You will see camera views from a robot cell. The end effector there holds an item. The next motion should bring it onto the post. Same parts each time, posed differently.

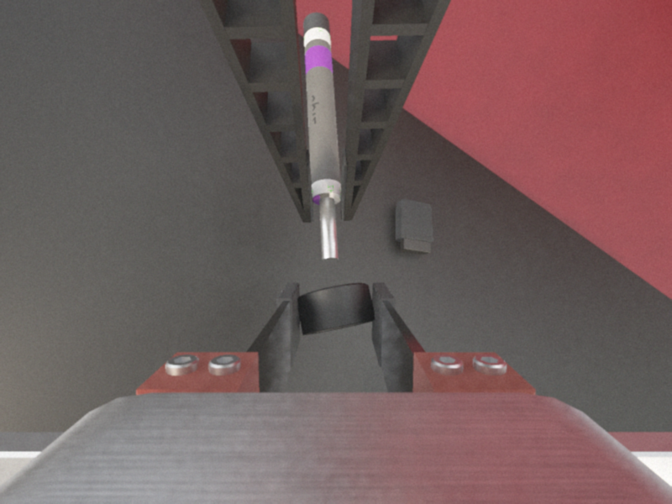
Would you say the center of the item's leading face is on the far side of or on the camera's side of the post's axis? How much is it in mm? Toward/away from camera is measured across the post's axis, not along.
3.1 mm to the far side
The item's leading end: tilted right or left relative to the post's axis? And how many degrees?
8° left
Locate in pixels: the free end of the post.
(330, 259)

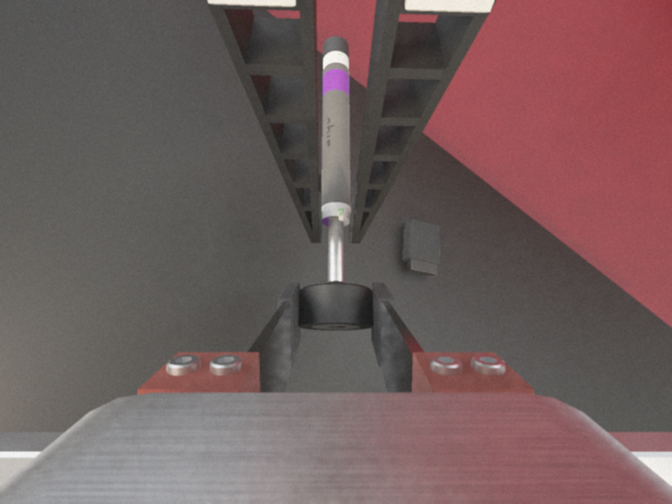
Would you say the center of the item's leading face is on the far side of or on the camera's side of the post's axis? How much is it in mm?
0.0 mm
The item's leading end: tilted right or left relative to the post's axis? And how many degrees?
0°
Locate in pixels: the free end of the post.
(336, 282)

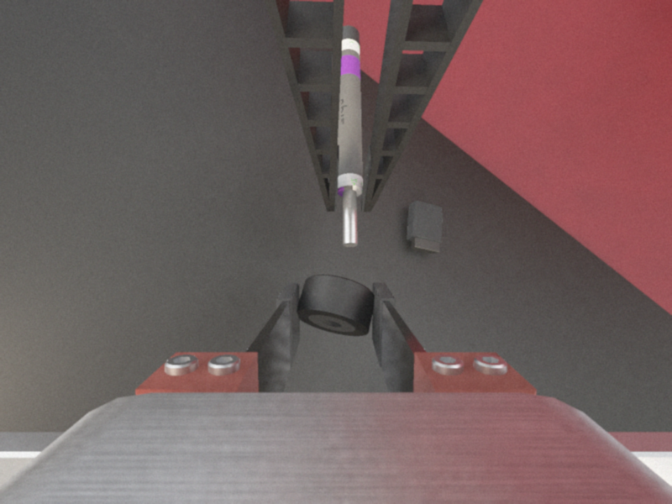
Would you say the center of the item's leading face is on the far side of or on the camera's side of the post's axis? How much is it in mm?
11.1 mm to the camera's side
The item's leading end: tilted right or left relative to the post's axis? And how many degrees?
14° right
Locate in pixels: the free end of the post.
(350, 244)

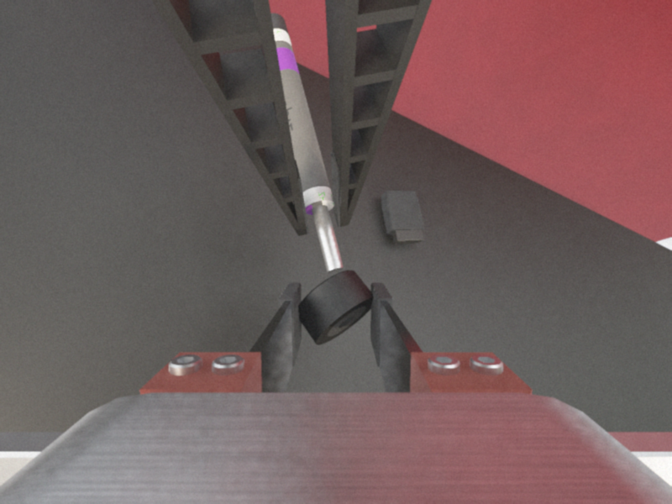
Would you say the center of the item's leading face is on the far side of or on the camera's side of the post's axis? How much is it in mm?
11.6 mm to the far side
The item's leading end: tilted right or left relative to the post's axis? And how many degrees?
22° left
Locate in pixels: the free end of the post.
(335, 270)

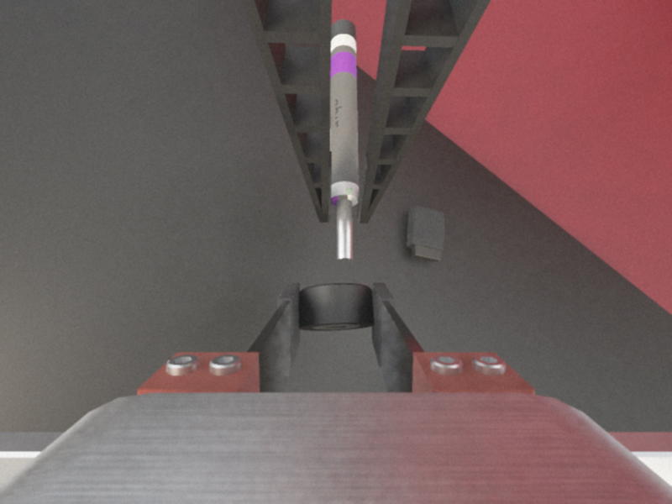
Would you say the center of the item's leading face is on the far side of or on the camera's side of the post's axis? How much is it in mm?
0.1 mm to the far side
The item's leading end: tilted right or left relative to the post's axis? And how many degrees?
3° left
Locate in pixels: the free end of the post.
(344, 260)
